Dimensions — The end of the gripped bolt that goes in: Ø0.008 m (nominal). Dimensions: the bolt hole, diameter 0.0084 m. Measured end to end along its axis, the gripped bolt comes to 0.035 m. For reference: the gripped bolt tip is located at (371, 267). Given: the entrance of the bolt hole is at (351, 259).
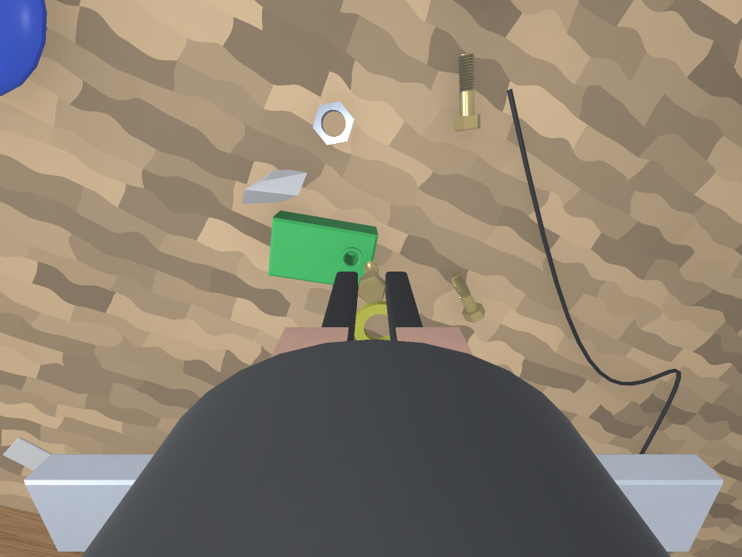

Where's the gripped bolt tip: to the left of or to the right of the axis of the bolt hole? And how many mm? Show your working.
Tip at (371, 267), bolt hole at (351, 259)
Gap along the axis ≈ 1.6 mm
Pushed straight in, it lands at (371, 266)
Its miss has a component of 19.2 px to the right
Scale that way ≈ 1.76 px/mm
Offset = 19.2 / 1.76 = 10.9 mm
Answer: 10.9 mm right

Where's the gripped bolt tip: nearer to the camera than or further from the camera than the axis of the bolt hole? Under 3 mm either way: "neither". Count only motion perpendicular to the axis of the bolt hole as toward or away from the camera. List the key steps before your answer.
Tip at (371, 267), bolt hole at (351, 259)
Gap along the axis ≈ 1.6 mm
Pushed straight in, it lands at (371, 266)
Its miss has a component of 8.2 px further from the camera
Scale that way ≈ 1.67 px/mm
Offset = 8.2 / 1.67 = 4.9 mm
Answer: Further

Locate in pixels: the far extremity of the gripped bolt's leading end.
(371, 273)

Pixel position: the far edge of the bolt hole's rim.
(352, 266)

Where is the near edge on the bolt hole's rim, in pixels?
(351, 252)

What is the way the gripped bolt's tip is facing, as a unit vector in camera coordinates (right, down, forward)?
[0.00, -0.35, 0.94]

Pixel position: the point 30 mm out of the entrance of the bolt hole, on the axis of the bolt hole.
(351, 278)
